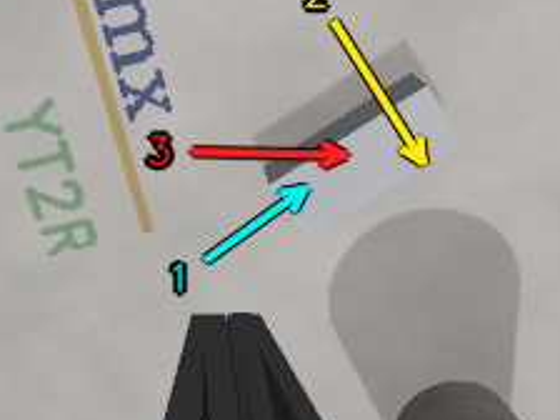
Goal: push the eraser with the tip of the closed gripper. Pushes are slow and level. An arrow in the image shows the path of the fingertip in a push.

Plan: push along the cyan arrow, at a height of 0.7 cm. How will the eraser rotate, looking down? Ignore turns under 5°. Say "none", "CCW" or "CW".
none
